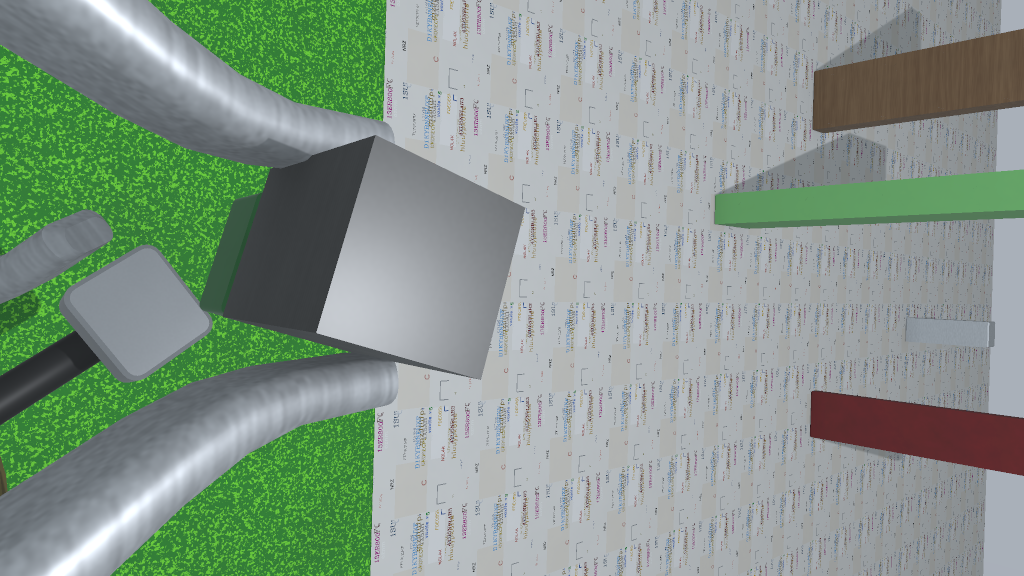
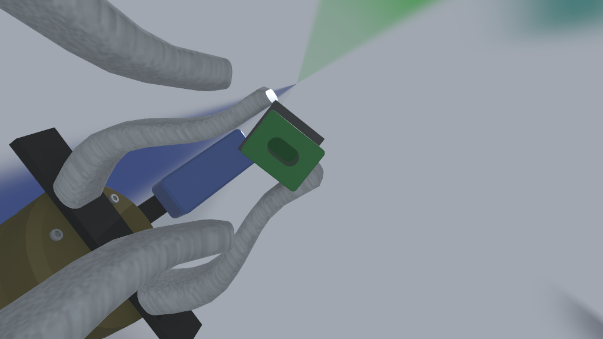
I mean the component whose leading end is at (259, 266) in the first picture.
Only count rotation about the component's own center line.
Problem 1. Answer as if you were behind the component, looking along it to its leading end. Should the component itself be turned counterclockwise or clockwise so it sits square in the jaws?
counterclockwise
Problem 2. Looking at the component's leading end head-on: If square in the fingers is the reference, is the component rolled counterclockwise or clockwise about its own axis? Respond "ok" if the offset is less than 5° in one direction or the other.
counterclockwise
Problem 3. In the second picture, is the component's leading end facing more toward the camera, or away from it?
toward
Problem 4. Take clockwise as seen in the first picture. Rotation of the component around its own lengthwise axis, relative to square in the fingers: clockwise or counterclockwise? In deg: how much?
clockwise, 18.9°
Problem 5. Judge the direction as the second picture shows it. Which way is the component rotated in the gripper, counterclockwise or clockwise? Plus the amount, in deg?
counterclockwise, 18.9°
